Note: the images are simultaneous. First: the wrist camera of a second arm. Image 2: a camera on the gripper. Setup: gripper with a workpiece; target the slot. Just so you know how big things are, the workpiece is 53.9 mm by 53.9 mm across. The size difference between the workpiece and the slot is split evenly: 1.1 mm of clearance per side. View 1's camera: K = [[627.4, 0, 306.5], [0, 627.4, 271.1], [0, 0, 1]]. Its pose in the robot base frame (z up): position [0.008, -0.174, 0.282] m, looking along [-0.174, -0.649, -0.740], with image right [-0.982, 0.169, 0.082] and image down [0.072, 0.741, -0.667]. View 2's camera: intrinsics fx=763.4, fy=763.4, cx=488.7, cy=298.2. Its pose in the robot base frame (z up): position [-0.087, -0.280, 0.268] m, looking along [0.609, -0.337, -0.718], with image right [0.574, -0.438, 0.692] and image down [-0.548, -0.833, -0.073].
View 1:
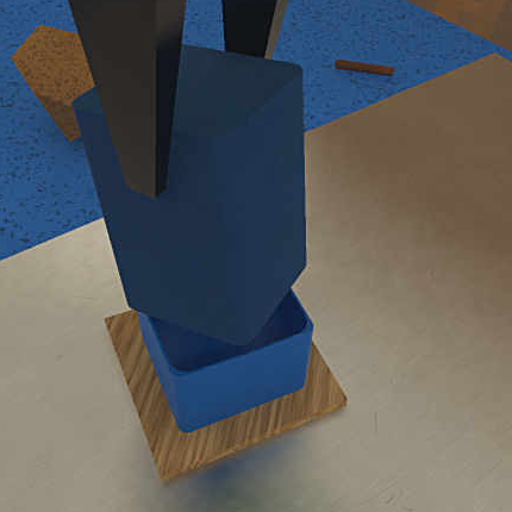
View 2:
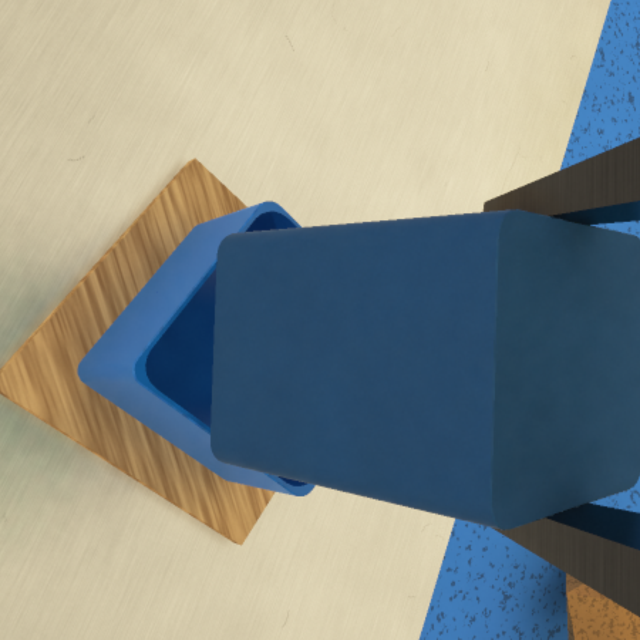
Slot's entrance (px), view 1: x=220, y=298
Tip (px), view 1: x=219, y=281
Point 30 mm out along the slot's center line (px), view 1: x=218, y=247
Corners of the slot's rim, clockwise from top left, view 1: x=131, y=270, x=256, y=235, x=313, y=328, x=176, y=377
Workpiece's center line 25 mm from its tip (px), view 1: x=212, y=230
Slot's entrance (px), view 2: x=287, y=348
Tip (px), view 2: x=307, y=346
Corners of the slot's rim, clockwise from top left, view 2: x=269, y=200, x=404, y=331, x=304, y=496, x=133, y=372
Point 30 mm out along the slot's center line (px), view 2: x=350, y=345
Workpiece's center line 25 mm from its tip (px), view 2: x=375, y=351
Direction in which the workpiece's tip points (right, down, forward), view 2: [-0.79, 0.00, 0.62]
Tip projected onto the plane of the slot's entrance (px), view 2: x=286, y=347
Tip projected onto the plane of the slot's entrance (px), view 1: x=220, y=299
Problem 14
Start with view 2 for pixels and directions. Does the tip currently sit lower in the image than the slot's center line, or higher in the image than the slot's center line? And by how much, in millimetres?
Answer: 0 mm
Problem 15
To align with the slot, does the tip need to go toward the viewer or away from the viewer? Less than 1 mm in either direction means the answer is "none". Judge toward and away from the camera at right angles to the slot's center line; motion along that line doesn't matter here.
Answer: none
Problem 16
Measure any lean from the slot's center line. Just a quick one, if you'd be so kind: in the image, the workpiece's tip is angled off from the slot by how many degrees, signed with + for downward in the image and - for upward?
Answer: -4°
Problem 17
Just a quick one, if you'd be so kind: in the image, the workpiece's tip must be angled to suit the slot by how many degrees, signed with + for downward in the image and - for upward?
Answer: +4°
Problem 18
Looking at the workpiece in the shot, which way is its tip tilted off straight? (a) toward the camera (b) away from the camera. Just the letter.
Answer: a
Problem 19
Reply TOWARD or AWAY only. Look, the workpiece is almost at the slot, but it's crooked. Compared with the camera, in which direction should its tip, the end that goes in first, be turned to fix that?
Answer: AWAY
